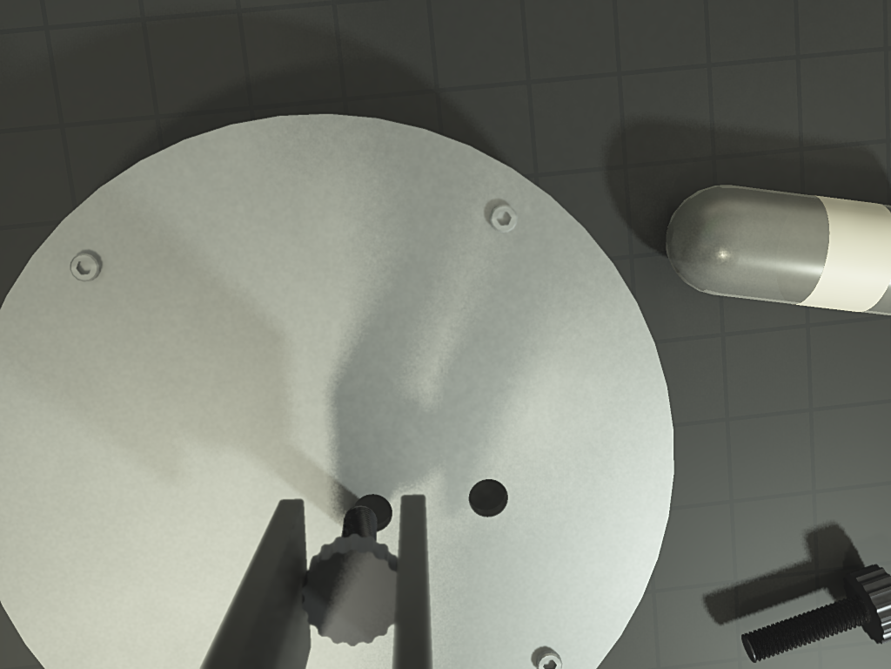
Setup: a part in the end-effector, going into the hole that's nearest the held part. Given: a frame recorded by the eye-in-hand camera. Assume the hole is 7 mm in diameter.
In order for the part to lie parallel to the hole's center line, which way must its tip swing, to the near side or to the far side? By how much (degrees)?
0 deg
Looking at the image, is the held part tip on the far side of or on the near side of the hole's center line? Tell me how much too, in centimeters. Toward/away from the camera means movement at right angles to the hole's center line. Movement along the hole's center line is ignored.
Far side, 0.15 cm
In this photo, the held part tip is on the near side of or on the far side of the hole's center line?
Far side
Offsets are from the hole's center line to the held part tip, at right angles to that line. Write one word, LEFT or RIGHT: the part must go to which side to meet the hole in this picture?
RIGHT
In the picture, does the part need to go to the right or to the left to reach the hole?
It needs to go to the right.
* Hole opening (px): (372,513)
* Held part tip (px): (360,521)
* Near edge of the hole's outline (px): (373,494)
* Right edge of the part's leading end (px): (377,521)
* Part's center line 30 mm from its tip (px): (353,596)
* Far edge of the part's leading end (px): (359,536)
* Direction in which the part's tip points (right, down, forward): [-0.06, -0.15, 0.99]
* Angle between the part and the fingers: 2 deg
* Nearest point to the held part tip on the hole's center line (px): (372,513)
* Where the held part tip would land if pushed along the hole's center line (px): (360,520)
